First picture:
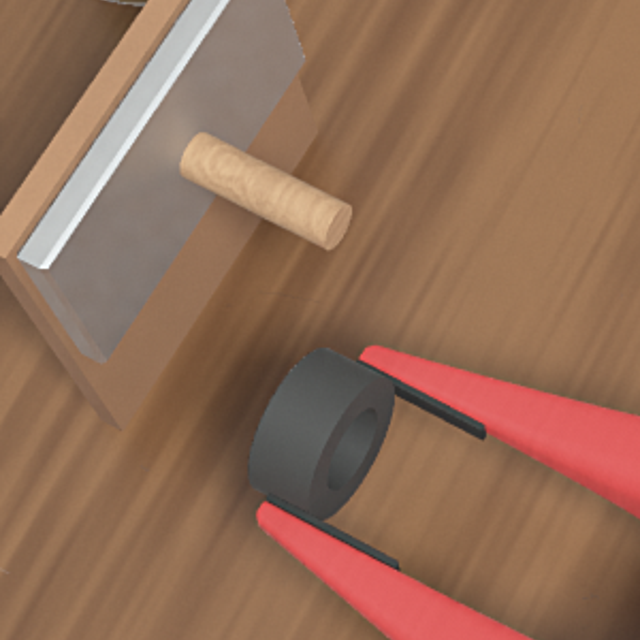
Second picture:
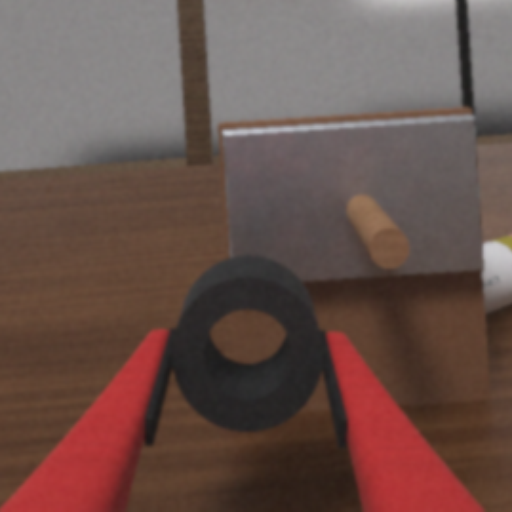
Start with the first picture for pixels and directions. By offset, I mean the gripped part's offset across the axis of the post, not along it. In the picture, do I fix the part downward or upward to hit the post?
Fix it upward in the picture.
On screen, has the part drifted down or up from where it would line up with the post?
Down
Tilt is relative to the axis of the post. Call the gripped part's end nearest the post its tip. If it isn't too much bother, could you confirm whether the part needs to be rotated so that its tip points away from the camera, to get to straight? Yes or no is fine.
No
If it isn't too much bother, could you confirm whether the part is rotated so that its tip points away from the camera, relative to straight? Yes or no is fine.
Yes
